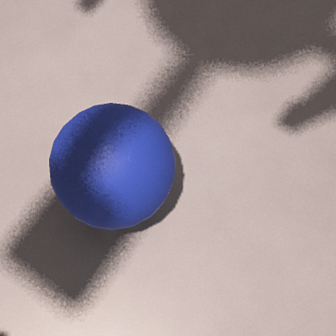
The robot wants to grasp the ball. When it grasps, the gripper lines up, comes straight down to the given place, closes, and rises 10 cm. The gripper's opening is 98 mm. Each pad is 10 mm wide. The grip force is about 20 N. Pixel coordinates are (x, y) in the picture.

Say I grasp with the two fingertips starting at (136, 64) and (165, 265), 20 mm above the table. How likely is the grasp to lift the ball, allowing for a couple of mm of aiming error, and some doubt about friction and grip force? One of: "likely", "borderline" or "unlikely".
borderline
